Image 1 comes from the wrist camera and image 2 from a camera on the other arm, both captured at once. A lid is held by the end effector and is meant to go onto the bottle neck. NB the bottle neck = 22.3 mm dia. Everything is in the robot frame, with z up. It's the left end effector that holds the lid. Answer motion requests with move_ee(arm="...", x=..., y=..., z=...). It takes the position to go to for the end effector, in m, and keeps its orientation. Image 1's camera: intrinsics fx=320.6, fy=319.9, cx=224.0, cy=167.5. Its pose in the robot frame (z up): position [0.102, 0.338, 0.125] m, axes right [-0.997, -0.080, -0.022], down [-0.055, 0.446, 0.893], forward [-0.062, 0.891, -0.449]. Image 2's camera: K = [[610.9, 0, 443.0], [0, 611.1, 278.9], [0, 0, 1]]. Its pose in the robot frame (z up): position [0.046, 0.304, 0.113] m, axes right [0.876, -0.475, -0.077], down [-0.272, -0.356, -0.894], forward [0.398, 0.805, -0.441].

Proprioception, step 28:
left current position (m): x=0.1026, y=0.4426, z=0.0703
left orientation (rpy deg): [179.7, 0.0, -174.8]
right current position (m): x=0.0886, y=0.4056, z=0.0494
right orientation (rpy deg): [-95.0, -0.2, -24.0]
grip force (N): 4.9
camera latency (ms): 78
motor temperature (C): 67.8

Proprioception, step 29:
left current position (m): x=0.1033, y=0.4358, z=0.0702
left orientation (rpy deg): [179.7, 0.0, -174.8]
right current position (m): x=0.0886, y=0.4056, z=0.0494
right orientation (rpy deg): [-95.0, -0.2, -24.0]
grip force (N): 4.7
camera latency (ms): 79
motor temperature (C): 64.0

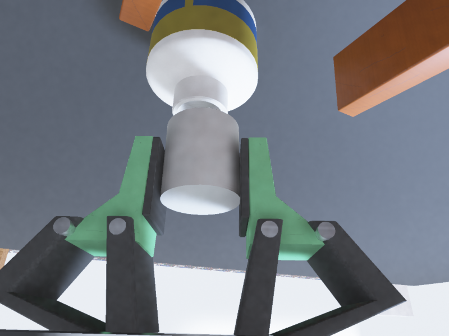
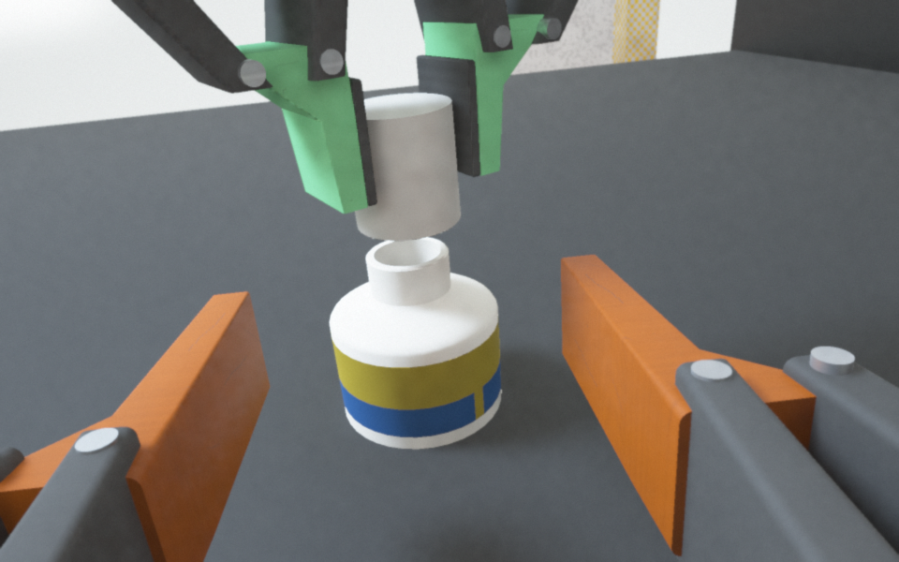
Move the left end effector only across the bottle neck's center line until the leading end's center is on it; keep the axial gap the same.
move_ee(arm="left", x=0.1051, y=0.4438, z=0.0702)
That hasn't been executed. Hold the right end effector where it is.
move_ee(arm="right", x=0.0886, y=0.4056, z=0.0494)
